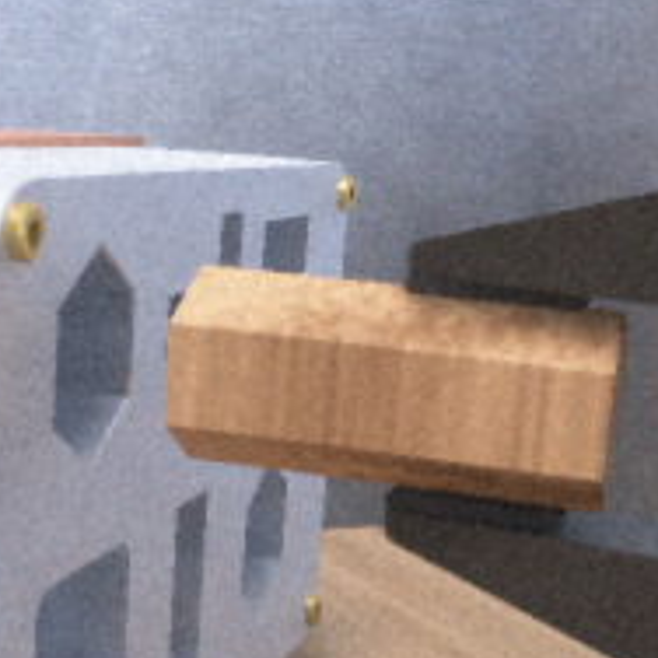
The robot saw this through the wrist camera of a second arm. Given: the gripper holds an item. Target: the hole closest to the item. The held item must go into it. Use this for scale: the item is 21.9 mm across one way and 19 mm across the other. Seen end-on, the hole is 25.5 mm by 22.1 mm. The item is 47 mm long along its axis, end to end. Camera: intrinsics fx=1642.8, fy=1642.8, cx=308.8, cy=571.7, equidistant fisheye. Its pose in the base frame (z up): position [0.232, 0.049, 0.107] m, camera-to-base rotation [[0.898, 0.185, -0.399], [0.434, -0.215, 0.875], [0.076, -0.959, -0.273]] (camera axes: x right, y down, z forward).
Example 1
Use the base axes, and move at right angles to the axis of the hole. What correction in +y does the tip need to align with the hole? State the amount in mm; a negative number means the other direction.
-1
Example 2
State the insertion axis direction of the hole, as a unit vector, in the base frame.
[-0.98, -0.18, 0.00]
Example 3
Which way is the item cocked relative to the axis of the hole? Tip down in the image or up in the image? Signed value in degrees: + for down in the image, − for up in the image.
0
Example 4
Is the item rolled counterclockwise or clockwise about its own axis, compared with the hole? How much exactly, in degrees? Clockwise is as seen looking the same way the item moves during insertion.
0°
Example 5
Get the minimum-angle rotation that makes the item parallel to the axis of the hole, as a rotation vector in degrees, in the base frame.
[0, 0, 0]
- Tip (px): [195, 362]
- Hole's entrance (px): [96, 356]
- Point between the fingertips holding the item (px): [403, 386]
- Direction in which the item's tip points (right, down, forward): [-0.96, -0.14, 0.23]
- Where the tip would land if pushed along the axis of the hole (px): [99, 352]
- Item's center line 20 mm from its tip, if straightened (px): [369, 382]
